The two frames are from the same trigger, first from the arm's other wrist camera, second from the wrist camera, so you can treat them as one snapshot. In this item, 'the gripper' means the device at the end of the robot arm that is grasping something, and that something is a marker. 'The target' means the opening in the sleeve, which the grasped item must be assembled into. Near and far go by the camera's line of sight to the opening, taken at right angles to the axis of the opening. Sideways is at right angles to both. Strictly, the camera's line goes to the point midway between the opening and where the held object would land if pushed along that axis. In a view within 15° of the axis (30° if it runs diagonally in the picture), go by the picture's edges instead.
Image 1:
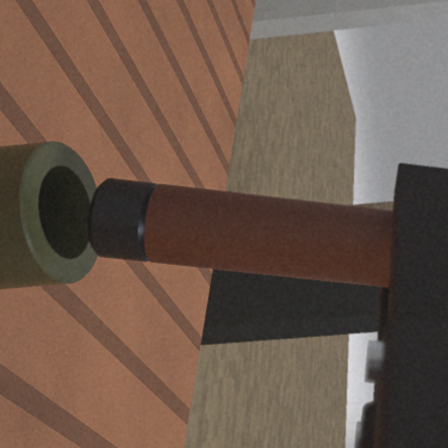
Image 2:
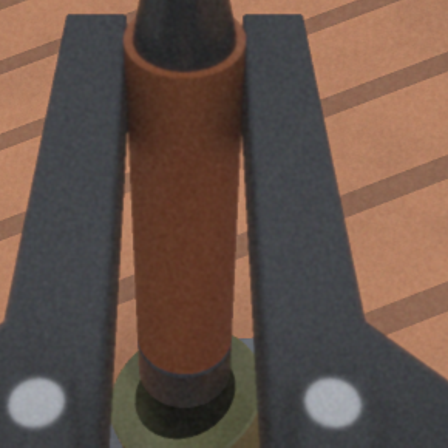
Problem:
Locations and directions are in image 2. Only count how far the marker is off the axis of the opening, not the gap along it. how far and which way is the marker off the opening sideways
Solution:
1.3 mm right

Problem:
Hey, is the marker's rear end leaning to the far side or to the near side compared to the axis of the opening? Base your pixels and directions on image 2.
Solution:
near side

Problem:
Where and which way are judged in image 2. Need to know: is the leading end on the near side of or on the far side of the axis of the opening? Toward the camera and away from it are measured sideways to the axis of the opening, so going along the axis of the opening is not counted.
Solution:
near side

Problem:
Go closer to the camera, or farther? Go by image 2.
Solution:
Farther.

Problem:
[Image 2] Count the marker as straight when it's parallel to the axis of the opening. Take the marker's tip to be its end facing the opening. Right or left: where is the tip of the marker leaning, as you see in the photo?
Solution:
left

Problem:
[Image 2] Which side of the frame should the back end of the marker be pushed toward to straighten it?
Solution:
Left
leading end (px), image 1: [100, 216]
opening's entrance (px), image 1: [66, 212]
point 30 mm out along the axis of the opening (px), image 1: [230, 197]
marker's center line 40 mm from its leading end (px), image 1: [323, 241]
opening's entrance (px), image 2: [184, 391]
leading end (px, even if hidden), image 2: [184, 371]
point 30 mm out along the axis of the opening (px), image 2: [132, 276]
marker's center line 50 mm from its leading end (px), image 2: [184, 142]
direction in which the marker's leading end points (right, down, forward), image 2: [0.00, 0.76, 0.65]
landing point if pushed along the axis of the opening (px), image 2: [193, 391]
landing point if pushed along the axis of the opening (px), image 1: [69, 219]

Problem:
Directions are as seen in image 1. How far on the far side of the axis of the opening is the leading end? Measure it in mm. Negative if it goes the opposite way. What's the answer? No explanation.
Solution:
0.7

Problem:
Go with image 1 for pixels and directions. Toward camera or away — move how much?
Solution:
0.7 mm toward the camera.

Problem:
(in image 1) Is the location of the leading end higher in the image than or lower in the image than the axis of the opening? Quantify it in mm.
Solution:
lower, 1.3 mm

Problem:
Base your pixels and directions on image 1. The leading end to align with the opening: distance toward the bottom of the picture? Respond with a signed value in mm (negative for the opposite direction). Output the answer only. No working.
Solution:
-1.3
